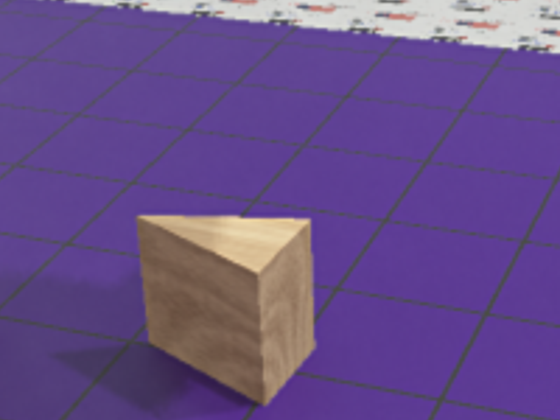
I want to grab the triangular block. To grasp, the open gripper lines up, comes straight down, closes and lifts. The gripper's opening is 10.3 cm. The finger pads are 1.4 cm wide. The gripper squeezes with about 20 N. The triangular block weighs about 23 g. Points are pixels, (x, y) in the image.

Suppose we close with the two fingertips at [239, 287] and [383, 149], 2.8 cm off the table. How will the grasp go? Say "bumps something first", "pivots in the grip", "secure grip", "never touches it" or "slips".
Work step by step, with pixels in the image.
Way in: a finger hits the triangular block at [256, 244].
Answer: bumps something first
